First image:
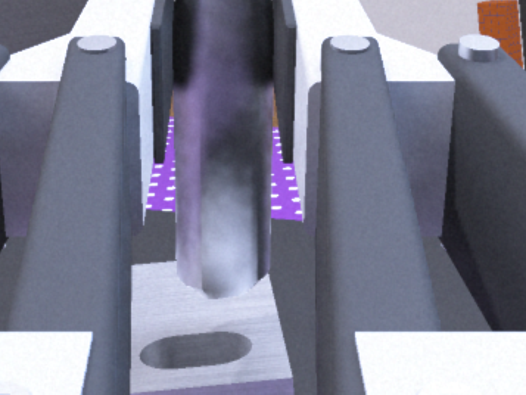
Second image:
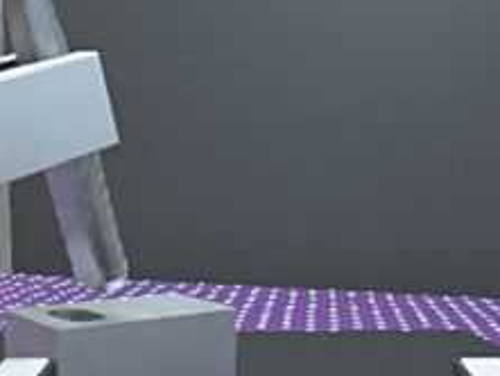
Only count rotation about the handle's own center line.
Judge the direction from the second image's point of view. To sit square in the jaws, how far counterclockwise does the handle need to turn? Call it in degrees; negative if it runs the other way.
-12
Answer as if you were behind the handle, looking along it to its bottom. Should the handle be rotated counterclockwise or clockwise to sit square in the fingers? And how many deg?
12° clockwise
